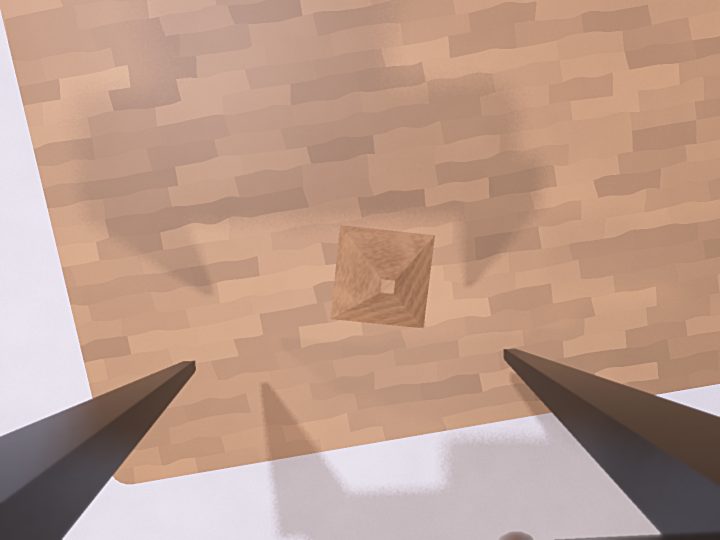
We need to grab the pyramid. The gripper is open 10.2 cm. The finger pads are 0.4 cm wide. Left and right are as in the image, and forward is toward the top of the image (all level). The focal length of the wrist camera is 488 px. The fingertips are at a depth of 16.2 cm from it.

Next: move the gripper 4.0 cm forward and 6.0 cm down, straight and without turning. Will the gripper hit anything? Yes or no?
Yes

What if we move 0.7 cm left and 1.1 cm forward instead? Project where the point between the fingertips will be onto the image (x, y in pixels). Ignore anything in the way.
(330, 328)

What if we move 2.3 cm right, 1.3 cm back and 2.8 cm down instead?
(409, 370)

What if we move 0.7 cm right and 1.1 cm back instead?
(371, 392)

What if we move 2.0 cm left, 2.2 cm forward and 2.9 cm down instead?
(297, 282)
